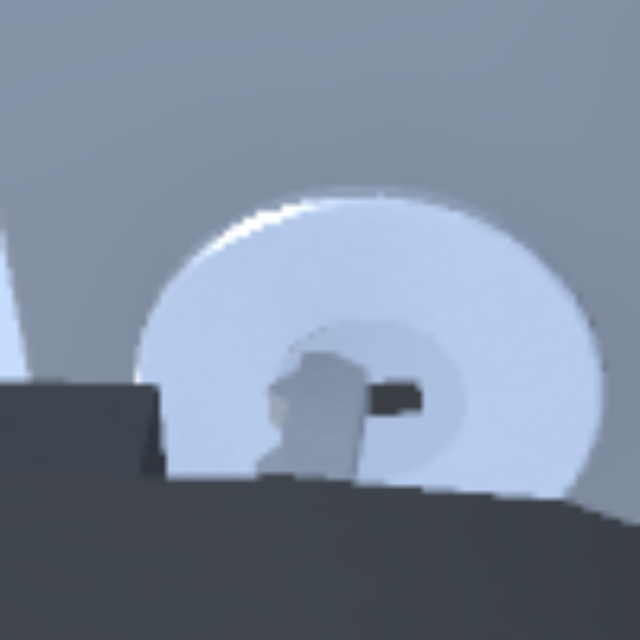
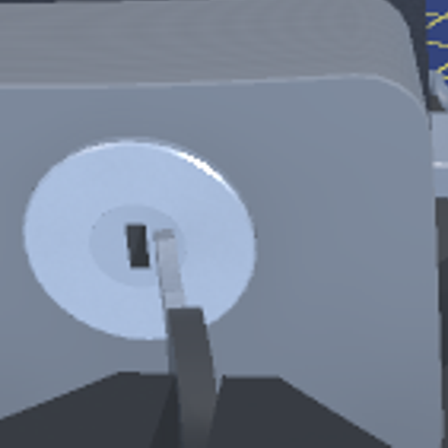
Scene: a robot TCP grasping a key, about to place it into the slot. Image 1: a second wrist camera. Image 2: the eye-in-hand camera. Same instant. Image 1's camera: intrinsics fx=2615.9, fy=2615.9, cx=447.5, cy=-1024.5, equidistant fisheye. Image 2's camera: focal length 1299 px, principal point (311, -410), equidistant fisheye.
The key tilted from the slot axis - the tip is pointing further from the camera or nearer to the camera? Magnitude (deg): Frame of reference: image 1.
further, 10°
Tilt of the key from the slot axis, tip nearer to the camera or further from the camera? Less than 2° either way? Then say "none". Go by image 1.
further
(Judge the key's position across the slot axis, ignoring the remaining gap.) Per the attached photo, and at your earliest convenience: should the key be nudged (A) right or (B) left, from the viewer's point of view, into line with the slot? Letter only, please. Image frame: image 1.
A
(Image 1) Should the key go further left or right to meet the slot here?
right
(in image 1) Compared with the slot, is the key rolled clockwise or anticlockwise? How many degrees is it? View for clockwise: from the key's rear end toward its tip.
clockwise, 4°
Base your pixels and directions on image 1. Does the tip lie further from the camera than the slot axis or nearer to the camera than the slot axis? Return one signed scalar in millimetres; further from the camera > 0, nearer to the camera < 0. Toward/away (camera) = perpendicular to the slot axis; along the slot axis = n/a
-3.2
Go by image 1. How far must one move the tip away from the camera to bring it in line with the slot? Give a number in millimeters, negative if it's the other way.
3.2
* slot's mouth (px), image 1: (369, 400)
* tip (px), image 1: (320, 369)
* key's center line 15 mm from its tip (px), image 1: (299, 459)
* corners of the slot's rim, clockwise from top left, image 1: (314, 387), (419, 379), (423, 412), (319, 420)
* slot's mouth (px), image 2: (137, 246)
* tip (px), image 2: (163, 236)
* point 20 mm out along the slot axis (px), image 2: (115, 329)
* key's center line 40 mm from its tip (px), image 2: (192, 416)
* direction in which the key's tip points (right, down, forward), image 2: [-0.17, 0.02, 0.99]
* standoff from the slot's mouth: 1.9 mm
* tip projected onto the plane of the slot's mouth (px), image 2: (165, 229)
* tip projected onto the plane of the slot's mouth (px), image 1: (321, 354)
